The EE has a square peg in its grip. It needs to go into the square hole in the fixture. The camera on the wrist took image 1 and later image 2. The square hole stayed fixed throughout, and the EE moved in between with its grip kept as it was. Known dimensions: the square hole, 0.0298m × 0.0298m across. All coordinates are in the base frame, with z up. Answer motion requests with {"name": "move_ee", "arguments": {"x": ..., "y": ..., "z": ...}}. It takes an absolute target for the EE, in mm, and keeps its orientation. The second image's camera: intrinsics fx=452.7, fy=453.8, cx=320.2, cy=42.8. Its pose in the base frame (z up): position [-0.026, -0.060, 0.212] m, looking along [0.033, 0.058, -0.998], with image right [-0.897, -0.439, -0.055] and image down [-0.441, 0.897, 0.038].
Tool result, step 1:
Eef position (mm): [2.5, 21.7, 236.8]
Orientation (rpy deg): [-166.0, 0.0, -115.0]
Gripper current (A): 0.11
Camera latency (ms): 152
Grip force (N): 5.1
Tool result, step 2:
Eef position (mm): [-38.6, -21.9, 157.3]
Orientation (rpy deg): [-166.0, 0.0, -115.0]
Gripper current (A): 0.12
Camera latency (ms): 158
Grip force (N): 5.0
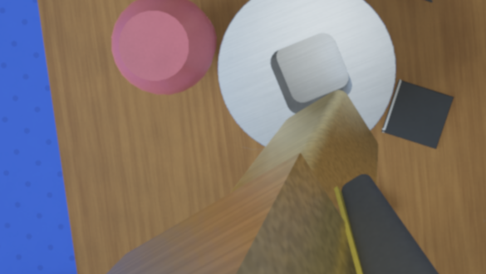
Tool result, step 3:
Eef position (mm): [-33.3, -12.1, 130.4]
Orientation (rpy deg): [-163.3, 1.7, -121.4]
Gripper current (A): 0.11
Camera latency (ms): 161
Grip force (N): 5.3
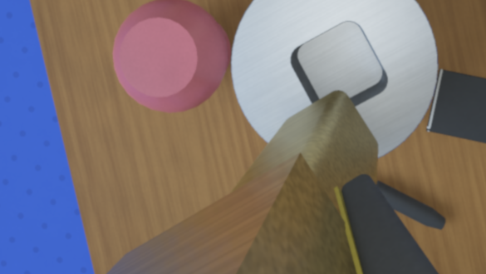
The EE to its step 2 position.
{"name": "move_ee", "arguments": {"x": -38.6, "y": -21.9, "z": 157.3}}
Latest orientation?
[-163.3, 1.7, -121.4]
